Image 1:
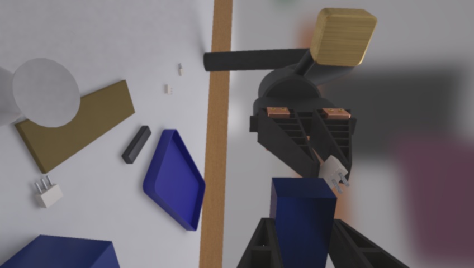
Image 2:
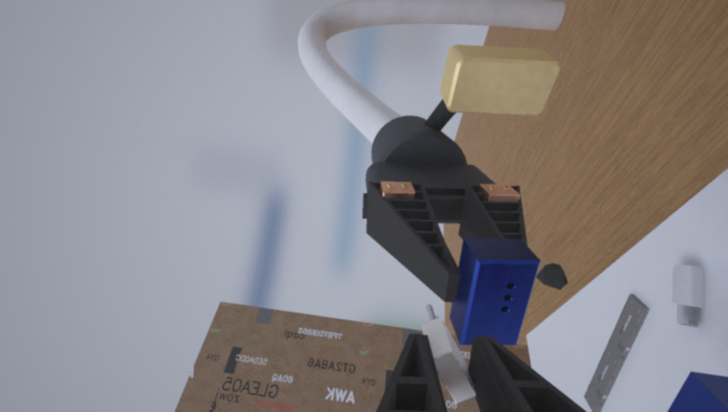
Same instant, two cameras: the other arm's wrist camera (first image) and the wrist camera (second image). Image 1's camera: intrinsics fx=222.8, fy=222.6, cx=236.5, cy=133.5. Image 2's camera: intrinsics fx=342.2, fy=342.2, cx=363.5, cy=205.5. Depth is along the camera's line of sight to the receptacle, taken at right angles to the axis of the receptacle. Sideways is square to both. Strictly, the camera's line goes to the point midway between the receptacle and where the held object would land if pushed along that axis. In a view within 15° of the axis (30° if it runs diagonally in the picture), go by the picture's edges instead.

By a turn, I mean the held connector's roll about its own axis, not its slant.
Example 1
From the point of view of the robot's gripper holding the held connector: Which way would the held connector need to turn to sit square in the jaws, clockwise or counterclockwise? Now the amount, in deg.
31 degrees clockwise
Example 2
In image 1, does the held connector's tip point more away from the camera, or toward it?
Toward
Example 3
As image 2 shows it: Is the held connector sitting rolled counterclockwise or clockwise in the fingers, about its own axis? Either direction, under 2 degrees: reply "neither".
Counterclockwise
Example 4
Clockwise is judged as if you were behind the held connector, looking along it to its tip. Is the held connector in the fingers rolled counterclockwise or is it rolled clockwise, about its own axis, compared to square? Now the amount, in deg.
31 degrees counterclockwise
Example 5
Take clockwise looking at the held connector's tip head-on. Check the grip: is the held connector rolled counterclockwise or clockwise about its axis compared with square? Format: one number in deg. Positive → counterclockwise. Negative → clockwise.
-31
